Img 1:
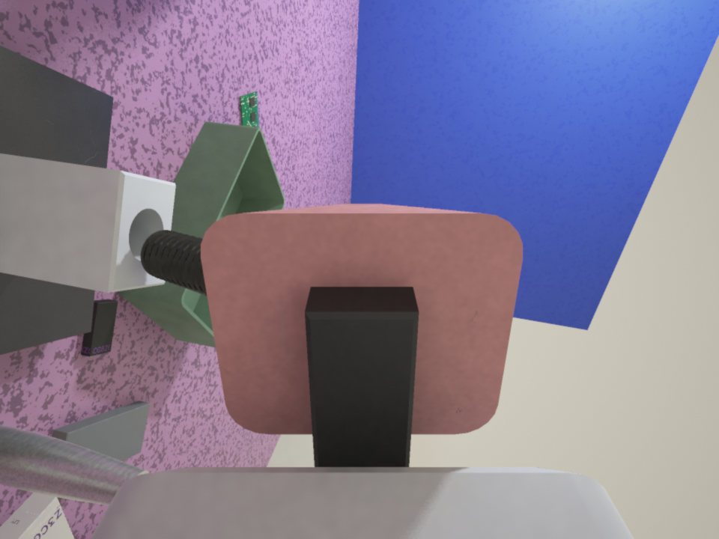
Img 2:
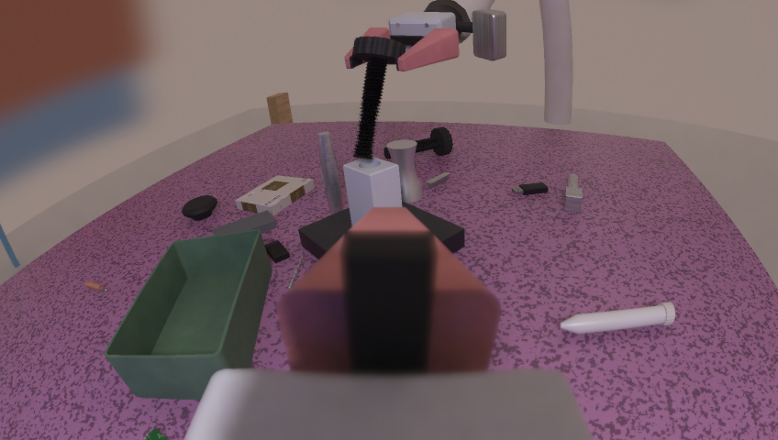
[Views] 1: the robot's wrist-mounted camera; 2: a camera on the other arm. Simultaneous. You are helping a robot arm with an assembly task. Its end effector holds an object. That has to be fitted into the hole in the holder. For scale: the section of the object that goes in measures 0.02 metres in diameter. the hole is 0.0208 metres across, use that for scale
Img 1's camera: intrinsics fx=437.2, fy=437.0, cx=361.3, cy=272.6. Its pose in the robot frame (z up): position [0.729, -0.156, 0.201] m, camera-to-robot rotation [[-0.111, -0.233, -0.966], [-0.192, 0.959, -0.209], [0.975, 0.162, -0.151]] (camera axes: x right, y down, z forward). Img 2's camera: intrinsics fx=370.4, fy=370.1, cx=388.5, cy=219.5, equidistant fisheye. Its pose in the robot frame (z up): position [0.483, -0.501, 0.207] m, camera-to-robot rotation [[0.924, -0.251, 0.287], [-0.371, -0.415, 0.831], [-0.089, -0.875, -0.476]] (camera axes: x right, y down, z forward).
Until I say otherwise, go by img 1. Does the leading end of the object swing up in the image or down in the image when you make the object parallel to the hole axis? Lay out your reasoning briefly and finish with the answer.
Leading end at [162, 253]
20 mm back along its center line: [196, 264]
If it were straight, that would be at [209, 261]
The difference has a component of 4.2 px down in the image
At about 2.63 px/mm, that's 4.2 / 2.63 = 1.6 mm
Its back end leans asin(1.6 / 20) = 5° that way, so its leading end points up in the image
Final answer: Down
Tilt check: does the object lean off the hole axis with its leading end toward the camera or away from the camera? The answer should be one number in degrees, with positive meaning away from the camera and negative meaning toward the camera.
20
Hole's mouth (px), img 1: [147, 235]
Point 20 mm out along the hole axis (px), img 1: [194, 242]
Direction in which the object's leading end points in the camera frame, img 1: [-0.85, -0.22, 0.47]
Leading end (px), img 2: [362, 157]
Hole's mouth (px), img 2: [369, 164]
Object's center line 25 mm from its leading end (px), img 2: [366, 131]
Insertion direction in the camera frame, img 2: [0.09, 0.87, 0.48]
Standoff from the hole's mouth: 5.6 mm
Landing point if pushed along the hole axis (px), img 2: [363, 163]
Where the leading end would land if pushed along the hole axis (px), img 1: [149, 251]
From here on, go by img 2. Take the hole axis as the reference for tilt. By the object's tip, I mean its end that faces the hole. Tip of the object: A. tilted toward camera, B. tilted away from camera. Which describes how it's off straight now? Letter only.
A
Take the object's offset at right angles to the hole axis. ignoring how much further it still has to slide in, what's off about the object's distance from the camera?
it's too far
